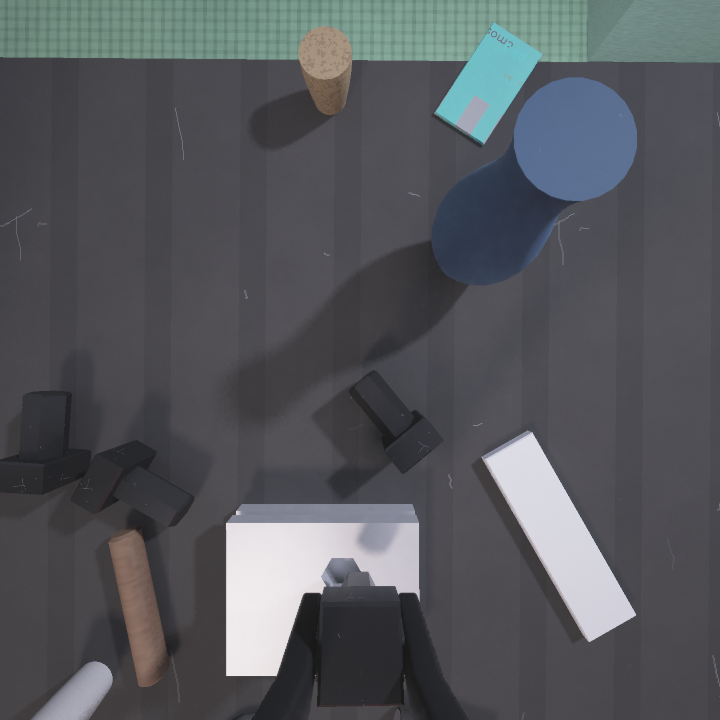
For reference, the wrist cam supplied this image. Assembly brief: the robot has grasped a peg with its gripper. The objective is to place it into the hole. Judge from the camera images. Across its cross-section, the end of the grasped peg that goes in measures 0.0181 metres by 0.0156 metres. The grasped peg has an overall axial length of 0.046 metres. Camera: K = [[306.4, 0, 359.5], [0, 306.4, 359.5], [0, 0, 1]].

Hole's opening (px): [342, 576]
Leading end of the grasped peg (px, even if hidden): [358, 591]
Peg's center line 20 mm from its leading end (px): [359, 612]
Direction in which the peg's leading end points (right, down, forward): [-0.02, 0.32, 0.95]

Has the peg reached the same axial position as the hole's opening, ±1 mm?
No
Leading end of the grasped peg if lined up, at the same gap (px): [340, 597]

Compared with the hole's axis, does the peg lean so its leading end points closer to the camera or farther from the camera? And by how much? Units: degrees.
18° farther

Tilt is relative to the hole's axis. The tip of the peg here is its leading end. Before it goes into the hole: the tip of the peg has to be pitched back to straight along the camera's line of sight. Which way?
Toward the lens

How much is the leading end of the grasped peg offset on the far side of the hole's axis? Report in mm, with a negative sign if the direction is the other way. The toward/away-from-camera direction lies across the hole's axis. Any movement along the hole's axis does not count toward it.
-3

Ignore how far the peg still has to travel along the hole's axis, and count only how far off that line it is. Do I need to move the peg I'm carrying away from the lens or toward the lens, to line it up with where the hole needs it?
I need to move it away from the lens.

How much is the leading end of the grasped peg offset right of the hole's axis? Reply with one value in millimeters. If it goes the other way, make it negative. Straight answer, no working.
+8
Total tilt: 18°
